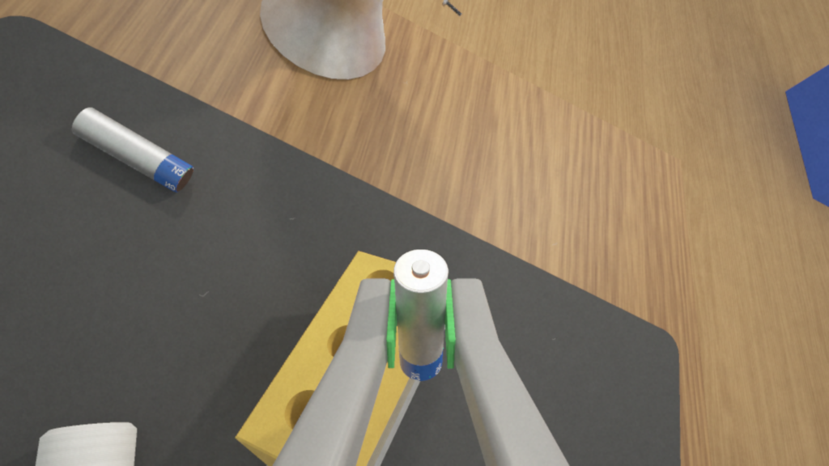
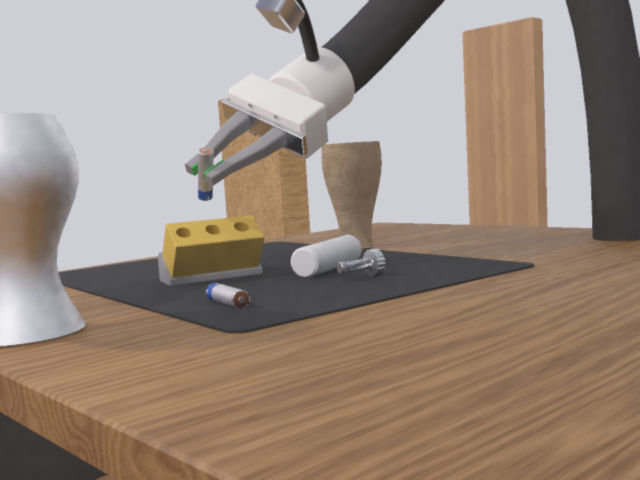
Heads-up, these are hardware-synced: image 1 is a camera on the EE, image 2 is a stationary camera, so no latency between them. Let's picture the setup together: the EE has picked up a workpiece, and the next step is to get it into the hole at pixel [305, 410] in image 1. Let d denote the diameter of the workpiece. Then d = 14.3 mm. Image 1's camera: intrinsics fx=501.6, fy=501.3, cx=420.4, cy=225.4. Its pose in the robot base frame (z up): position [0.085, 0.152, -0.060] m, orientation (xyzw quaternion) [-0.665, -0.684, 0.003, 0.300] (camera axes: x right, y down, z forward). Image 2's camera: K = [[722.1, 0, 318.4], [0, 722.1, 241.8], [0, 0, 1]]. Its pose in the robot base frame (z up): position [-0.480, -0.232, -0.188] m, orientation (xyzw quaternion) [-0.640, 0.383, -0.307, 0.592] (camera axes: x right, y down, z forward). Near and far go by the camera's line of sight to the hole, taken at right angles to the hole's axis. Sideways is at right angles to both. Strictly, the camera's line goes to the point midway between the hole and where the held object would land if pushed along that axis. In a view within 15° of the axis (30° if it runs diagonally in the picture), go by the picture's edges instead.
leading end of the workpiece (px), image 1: (420, 361)
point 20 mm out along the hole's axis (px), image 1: (286, 385)
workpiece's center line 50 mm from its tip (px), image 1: (420, 269)
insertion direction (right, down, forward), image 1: [0.14, 0.66, 0.74]
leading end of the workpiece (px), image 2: (205, 197)
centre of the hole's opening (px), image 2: (241, 226)
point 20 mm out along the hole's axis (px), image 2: (244, 210)
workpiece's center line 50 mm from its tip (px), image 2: (205, 150)
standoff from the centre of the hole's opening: 12.2 mm
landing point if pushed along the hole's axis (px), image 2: (203, 207)
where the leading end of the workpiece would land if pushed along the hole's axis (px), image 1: (425, 377)
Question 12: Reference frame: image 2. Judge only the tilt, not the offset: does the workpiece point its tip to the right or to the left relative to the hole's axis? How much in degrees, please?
right, 7 degrees
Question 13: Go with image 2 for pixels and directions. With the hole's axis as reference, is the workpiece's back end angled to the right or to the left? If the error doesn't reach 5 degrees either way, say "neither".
left
